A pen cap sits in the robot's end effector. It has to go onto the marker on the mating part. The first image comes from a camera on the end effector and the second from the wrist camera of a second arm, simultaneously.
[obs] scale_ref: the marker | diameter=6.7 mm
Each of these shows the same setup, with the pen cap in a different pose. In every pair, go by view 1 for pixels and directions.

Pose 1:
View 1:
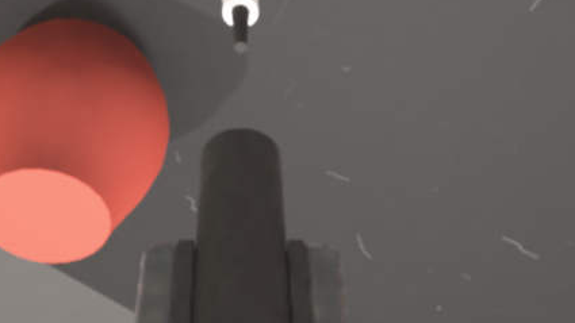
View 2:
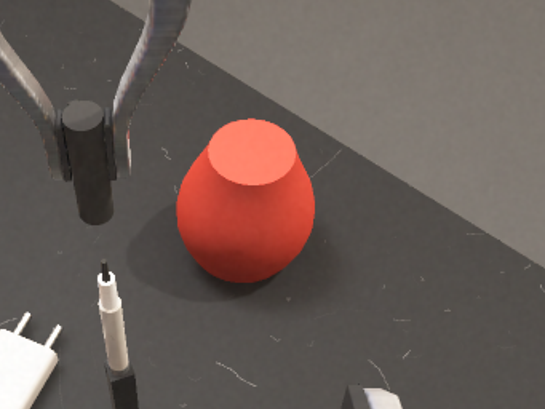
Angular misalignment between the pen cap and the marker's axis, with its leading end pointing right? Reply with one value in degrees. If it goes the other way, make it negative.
0
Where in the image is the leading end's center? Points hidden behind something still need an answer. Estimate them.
(240, 157)
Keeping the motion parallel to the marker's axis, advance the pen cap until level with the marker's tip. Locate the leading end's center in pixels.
(240, 47)

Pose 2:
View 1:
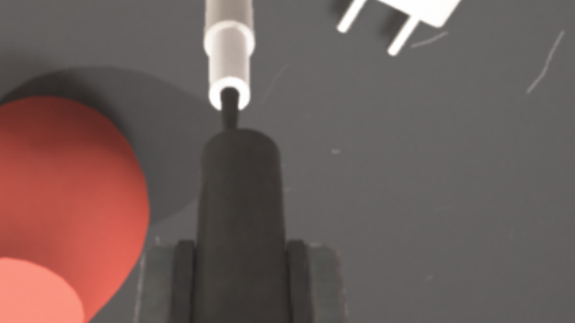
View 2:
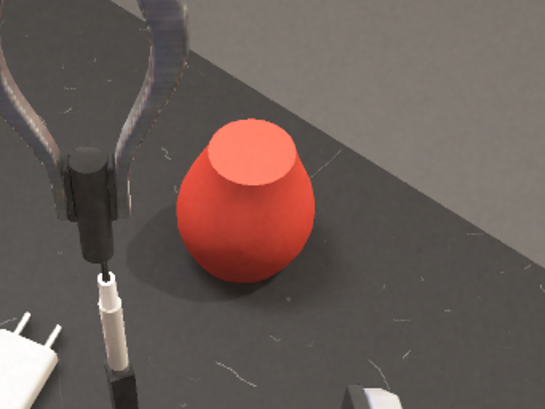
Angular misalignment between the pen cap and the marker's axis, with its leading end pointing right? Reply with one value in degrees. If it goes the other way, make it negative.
1
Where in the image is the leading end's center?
(240, 157)
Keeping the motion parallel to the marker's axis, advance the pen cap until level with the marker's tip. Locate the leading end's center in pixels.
(240, 134)
